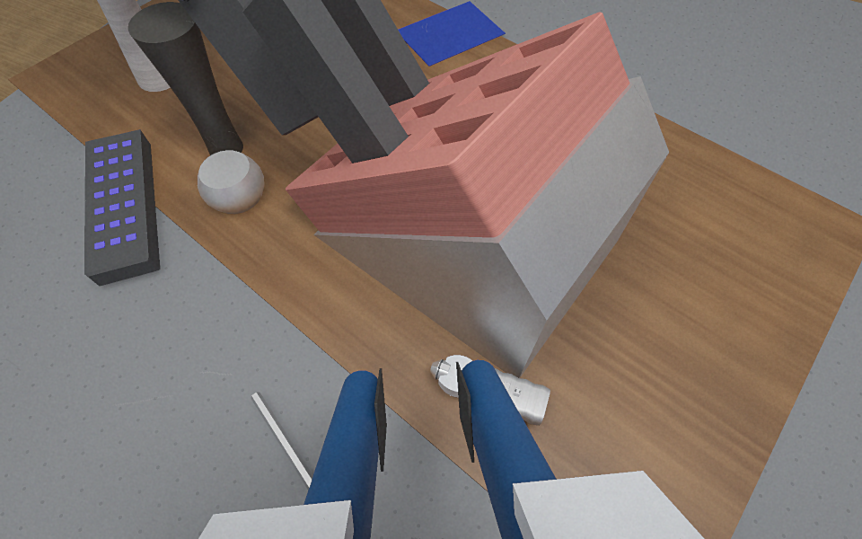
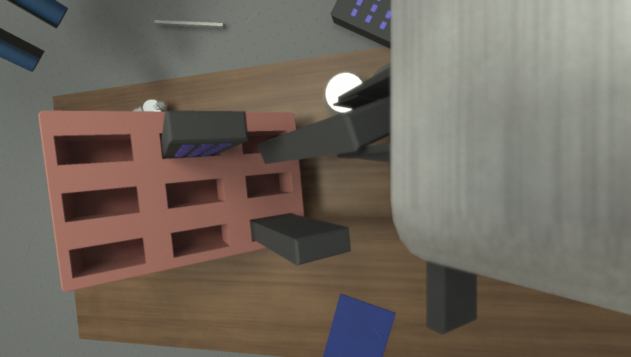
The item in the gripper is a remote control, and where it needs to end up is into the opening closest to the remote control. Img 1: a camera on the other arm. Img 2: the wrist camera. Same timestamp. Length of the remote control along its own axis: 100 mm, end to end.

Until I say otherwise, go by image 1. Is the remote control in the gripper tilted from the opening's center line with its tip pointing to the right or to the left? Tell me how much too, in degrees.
0°
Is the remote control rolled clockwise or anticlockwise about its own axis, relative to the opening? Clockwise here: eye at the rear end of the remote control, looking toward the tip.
anticlockwise
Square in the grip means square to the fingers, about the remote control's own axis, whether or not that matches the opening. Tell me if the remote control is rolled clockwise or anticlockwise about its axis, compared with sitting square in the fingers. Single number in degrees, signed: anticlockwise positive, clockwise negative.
+24
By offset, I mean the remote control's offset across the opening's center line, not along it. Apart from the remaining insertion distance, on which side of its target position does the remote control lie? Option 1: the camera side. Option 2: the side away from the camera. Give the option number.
2
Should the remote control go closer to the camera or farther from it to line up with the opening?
Closer
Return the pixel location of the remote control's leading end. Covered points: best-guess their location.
(308, 120)
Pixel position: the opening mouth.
(330, 161)
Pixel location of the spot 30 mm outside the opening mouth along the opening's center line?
(293, 111)
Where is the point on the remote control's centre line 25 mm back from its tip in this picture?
(276, 76)
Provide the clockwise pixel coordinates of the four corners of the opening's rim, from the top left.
(306, 173), (326, 155), (356, 148), (334, 167)
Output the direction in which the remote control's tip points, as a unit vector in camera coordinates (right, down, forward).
[0.52, 0.73, 0.45]
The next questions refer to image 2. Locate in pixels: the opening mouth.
(265, 141)
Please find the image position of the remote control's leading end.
(282, 145)
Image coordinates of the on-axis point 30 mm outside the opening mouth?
(281, 136)
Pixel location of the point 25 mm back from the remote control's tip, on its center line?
(298, 141)
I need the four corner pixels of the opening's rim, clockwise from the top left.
(240, 131), (287, 130), (289, 151), (242, 154)
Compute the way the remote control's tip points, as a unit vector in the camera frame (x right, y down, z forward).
[-0.48, 0.00, 0.88]
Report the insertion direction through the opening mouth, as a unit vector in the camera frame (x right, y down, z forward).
[-0.48, 0.00, 0.88]
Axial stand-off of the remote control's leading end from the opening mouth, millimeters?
22 mm
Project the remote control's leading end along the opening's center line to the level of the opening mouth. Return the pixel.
(270, 149)
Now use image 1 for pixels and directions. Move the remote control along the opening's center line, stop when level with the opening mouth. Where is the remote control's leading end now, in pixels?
(334, 155)
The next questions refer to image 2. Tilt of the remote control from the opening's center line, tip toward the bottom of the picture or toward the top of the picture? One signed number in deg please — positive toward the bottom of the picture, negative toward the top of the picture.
0
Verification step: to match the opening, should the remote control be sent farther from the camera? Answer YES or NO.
NO
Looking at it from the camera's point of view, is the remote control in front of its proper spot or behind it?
behind
